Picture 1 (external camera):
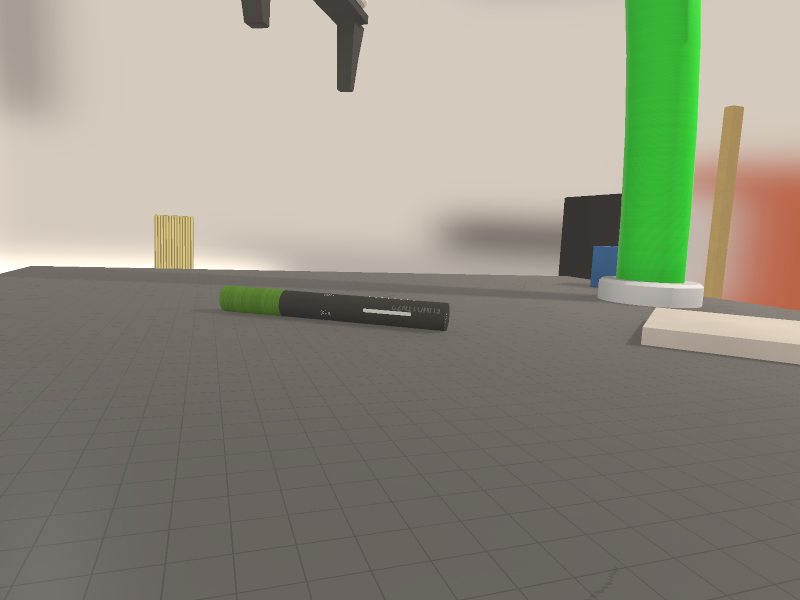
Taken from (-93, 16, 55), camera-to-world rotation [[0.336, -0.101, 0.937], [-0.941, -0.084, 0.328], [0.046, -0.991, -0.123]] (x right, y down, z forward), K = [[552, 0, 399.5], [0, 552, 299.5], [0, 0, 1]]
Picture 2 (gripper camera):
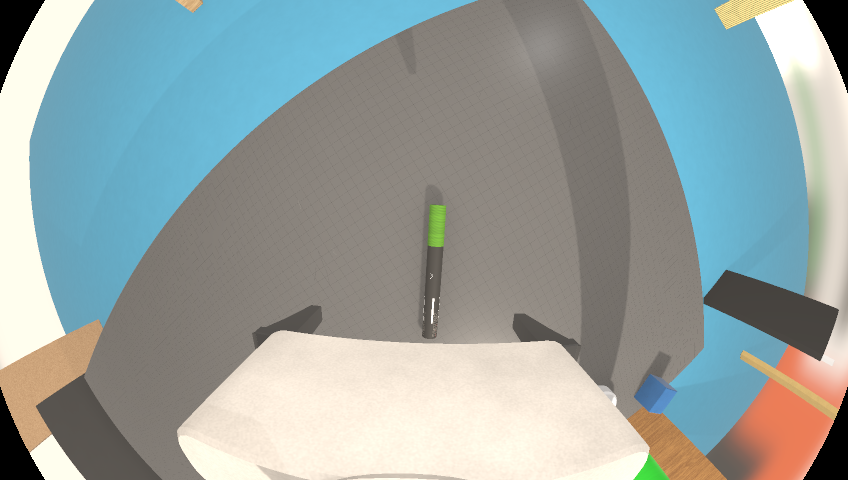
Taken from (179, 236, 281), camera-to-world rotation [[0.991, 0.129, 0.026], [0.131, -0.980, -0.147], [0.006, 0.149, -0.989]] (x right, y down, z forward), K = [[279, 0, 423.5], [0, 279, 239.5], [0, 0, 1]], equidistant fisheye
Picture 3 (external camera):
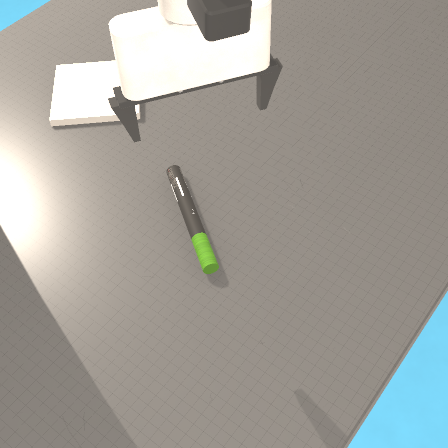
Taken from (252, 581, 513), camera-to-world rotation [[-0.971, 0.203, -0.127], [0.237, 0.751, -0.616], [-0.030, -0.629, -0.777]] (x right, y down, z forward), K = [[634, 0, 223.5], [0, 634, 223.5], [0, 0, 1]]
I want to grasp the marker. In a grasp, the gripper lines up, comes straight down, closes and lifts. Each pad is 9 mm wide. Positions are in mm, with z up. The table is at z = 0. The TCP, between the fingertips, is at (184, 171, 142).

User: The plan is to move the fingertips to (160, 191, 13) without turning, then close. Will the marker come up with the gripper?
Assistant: No.
